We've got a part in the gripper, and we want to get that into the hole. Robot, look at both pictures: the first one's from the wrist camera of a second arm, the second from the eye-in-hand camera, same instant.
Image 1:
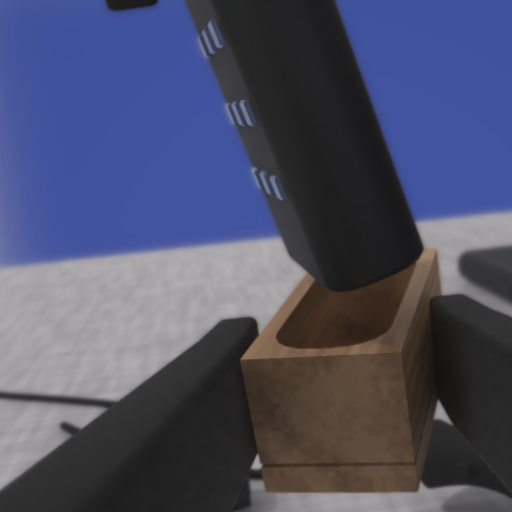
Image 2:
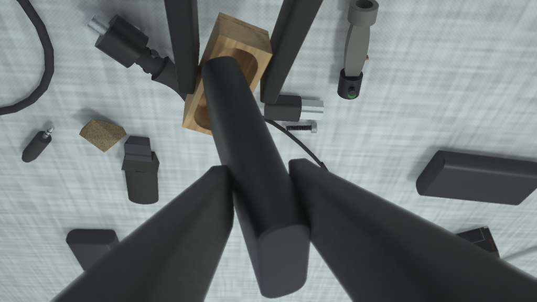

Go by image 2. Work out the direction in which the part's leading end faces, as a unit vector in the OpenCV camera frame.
[-0.29, -0.69, 0.67]

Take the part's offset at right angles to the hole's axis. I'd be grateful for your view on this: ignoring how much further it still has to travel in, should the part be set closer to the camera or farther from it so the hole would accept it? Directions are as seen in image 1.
farther

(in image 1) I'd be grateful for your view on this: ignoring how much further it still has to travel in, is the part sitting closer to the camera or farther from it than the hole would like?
closer

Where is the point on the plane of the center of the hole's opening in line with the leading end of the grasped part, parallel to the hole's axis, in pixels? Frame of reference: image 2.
[223, 88]

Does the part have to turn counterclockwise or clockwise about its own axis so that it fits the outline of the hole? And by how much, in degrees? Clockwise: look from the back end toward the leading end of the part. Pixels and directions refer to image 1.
Clockwise, 27°

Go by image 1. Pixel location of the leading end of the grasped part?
[351, 256]

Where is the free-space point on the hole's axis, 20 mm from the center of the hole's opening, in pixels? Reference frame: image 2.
[225, 118]

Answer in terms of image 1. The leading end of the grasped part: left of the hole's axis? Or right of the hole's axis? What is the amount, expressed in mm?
Right, 1 mm

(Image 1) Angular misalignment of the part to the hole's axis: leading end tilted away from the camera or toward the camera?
Toward

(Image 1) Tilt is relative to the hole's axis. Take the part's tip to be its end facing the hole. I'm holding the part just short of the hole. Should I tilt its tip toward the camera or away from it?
Away from the camera.

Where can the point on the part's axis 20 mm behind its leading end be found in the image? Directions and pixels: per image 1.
[308, 146]

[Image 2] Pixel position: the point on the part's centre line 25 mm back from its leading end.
[237, 134]

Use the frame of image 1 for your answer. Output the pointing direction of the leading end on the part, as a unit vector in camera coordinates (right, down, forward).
[0.36, 0.89, 0.28]

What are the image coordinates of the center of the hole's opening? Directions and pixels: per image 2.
[224, 92]

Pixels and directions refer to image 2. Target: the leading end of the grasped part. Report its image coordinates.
[223, 97]

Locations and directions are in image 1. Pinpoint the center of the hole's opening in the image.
[352, 295]

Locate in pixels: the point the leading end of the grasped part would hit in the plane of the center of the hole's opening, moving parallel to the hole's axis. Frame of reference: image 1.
[357, 299]

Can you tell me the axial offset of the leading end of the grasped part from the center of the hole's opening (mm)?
8 mm

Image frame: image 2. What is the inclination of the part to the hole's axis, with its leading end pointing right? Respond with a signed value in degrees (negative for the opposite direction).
-12

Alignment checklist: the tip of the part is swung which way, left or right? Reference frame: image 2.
left
